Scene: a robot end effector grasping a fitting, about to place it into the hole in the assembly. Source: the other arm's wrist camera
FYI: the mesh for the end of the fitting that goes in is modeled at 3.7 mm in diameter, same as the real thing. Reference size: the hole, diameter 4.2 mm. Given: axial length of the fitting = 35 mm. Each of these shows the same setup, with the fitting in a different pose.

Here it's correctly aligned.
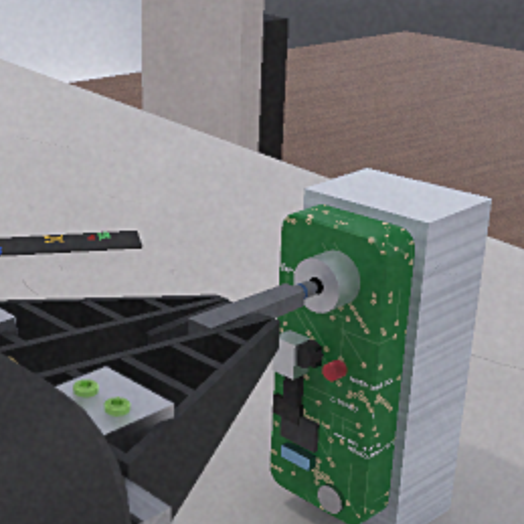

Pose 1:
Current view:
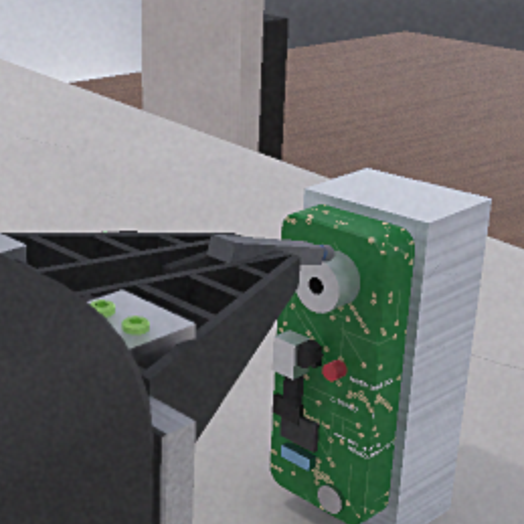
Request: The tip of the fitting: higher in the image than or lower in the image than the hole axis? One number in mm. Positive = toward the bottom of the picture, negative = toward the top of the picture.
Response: -5.3
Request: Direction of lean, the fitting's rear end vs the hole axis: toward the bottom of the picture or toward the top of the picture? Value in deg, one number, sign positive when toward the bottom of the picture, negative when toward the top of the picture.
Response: -13.9
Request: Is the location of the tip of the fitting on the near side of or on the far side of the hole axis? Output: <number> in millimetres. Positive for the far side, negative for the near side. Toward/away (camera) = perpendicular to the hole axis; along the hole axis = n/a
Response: -8.1
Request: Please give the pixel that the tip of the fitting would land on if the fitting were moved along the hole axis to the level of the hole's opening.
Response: (332, 253)

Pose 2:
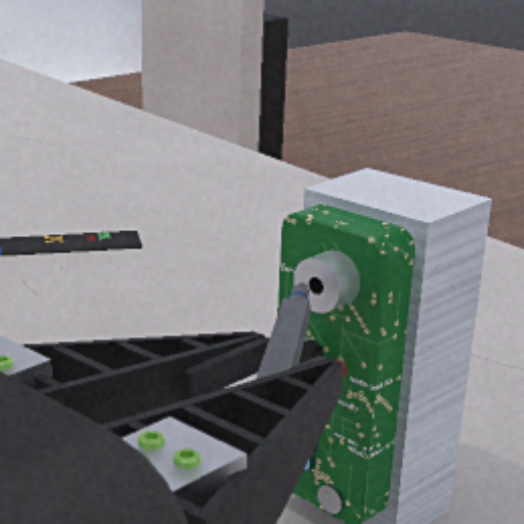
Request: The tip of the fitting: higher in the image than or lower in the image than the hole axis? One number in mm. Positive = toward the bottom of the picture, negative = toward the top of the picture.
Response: -1.0
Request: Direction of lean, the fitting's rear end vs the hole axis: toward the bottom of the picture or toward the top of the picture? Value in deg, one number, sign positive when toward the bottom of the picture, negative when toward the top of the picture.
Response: 31.2
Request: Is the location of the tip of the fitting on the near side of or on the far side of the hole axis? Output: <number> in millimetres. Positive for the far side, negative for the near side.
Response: 0.2
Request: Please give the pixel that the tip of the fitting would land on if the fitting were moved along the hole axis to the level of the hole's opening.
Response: (313, 281)
